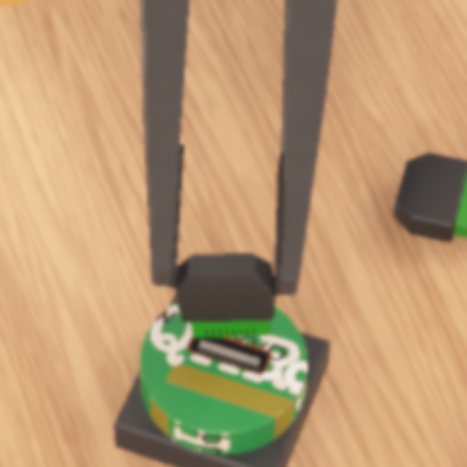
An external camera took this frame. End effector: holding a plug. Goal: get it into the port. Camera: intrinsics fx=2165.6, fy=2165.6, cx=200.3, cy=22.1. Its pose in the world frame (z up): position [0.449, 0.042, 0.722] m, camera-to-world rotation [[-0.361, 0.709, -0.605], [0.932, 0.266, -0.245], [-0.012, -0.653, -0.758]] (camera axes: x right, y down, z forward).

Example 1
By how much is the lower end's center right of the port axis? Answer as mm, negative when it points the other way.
0.7
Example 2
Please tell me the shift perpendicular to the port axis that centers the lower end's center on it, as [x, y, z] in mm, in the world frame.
[2.3, 0.2, 0.0]
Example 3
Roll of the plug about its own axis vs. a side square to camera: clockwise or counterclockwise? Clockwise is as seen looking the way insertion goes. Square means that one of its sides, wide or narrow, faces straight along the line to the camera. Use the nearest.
Clockwise
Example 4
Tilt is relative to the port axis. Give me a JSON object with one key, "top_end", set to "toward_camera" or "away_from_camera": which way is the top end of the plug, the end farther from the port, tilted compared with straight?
{"top_end": "away_from_camera"}
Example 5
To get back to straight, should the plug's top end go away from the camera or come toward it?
Toward
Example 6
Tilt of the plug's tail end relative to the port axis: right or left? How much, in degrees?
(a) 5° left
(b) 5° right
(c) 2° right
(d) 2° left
a
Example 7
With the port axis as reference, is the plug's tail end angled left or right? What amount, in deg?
5° left
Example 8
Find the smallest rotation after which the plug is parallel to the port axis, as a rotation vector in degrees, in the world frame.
[-6, 0, 0]
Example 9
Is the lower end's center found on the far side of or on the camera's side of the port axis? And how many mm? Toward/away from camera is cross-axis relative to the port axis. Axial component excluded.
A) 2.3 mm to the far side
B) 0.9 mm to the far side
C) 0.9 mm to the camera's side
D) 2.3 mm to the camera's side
A
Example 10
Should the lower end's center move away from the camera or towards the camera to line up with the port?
Towards
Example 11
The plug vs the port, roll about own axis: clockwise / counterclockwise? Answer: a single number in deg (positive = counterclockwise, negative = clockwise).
18
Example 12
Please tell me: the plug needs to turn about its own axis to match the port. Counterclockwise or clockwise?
Clockwise
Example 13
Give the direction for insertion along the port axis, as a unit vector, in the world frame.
[0.00, 0.00, -1.00]
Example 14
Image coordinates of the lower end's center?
(231, 327)
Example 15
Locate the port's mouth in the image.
(229, 351)
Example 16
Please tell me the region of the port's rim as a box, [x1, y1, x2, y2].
[187, 329, 270, 373]
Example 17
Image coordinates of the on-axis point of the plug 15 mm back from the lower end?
(226, 295)
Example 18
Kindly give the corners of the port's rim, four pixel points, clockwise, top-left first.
(197, 329), (270, 353), (262, 373), (187, 349)
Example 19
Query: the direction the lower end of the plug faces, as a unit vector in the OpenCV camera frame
[0.11, 0.68, 0.72]
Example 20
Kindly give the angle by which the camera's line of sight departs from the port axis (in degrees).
32
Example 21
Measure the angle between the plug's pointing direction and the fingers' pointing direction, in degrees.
86
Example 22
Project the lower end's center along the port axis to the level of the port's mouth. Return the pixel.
(231, 344)
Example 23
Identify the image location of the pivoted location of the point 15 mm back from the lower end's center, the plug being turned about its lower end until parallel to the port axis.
(231, 297)
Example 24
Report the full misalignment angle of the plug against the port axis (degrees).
6
